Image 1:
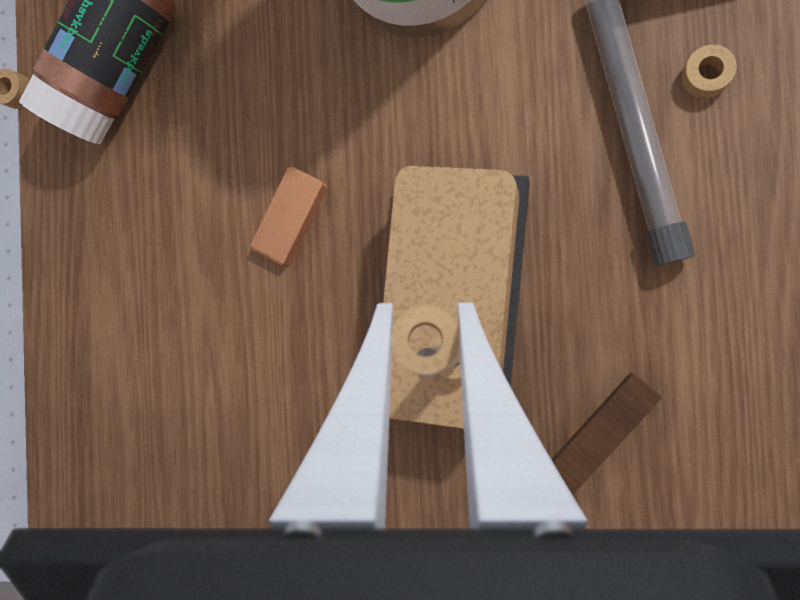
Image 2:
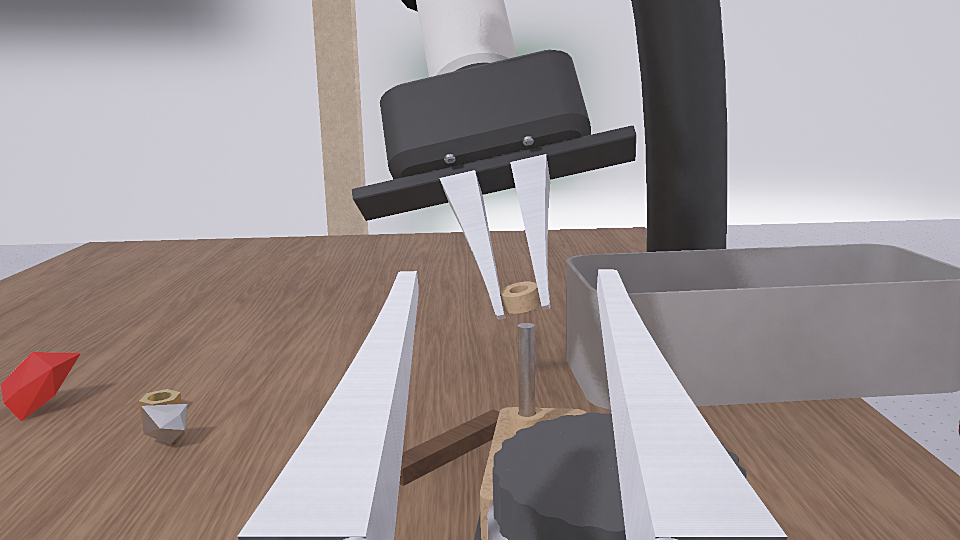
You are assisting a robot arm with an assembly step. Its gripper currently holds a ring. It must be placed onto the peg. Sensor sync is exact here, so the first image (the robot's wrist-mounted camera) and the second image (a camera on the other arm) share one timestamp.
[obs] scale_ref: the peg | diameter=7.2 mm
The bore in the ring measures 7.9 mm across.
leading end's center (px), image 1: [425, 341]
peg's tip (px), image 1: [427, 362]
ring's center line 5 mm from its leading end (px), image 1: [425, 340]
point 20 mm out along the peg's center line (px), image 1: [409, 368]
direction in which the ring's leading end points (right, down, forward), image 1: [0.03, 0.13, 0.99]
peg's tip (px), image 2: [526, 325]
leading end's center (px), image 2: [522, 306]
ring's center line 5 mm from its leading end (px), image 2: [520, 295]
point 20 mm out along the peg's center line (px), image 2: [525, 279]
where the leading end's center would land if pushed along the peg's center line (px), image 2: [522, 329]
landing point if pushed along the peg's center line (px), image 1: [433, 340]
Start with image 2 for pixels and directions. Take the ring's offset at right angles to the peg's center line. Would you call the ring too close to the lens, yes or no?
Yes
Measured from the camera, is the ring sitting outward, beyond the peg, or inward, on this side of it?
Inward
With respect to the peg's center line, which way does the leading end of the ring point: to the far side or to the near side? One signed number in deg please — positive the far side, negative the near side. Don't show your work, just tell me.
6
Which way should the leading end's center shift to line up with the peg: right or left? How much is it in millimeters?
right, 1 mm
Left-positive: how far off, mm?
1 mm
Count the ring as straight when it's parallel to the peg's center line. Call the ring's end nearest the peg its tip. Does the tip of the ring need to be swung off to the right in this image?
No.
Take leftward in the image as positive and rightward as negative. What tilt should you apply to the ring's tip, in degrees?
11°
